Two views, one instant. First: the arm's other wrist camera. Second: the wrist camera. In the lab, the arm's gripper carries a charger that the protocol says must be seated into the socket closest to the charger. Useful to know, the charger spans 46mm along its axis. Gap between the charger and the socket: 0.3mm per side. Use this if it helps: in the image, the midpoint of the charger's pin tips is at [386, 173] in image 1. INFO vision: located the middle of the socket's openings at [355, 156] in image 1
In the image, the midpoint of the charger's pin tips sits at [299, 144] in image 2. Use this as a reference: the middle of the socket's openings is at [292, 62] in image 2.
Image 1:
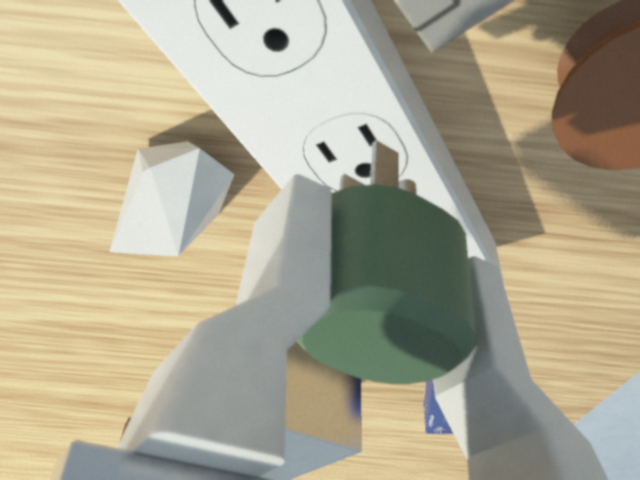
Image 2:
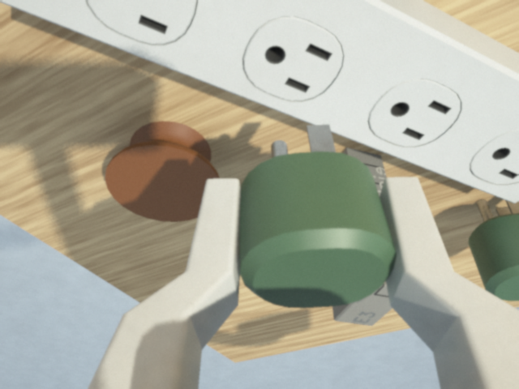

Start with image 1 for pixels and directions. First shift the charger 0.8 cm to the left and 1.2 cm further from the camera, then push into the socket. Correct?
Not yet. Swing the charger's tail end 3 degrees to the right, pivoting on its tip. Turn it 28 degrees clockwise, as seen from its tail end. Then make that move, and slide it straight in.
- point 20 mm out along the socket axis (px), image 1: [355, 209]
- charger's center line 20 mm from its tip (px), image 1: [384, 239]
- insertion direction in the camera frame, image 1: [0.04, -0.77, 0.64]
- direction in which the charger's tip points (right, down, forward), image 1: [0.10, -0.77, 0.63]
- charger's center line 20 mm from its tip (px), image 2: [306, 194]
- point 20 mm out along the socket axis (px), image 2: [296, 104]
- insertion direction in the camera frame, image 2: [0.00, -0.75, 0.66]
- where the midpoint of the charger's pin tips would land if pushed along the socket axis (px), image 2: [295, 101]
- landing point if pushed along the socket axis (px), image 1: [384, 120]
